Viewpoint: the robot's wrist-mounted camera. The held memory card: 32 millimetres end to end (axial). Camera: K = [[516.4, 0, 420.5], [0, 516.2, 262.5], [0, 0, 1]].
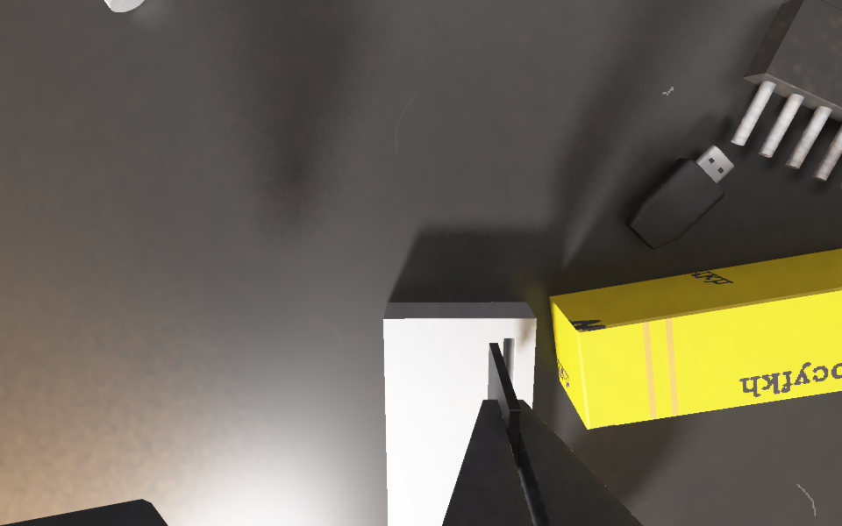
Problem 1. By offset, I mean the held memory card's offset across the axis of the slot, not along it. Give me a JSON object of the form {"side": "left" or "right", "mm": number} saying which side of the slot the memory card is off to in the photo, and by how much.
{"side": "left", "mm": 4.3}
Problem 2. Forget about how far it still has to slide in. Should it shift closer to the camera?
No
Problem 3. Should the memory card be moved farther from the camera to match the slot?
Yes
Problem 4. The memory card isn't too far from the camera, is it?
No, it isn't.
